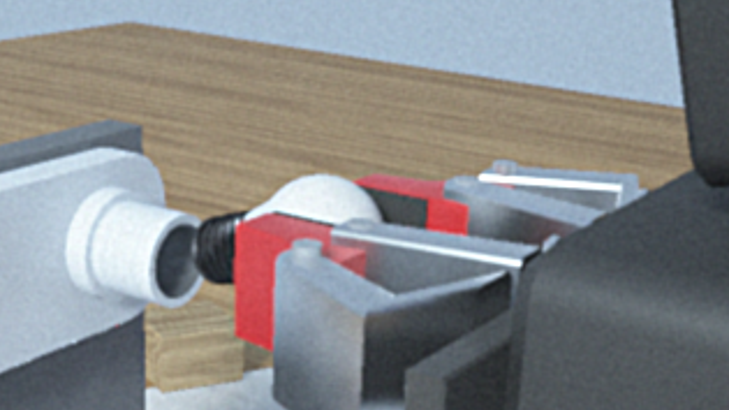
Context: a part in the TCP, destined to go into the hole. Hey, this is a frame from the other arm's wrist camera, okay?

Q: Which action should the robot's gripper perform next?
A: Swing the part's back end 14° down in the image and 14° farther from the camera, pivoting on its leading end. Move the part 4 mm down in the image and 1 mm farther from the camera. Then slide it straight in.
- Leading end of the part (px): (216, 250)
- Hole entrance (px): (179, 261)
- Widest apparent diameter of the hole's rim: 78 px
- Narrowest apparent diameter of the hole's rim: 47 px
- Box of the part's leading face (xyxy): [190, 216, 241, 284]
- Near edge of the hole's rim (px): (156, 255)
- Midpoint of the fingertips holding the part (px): (309, 250)
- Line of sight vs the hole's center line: 52°
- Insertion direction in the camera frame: [-0.80, -0.23, 0.55]
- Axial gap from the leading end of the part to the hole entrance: 9 mm
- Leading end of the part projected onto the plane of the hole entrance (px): (181, 242)
